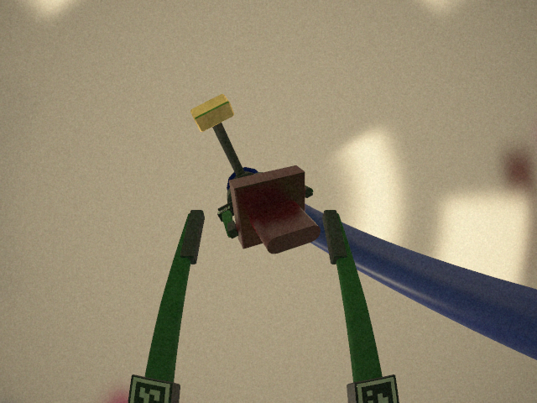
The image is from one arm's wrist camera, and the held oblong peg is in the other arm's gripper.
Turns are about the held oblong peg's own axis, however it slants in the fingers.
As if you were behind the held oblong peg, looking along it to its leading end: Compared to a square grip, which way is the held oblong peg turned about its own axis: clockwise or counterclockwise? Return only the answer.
Counterclockwise
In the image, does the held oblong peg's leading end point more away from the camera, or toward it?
Toward
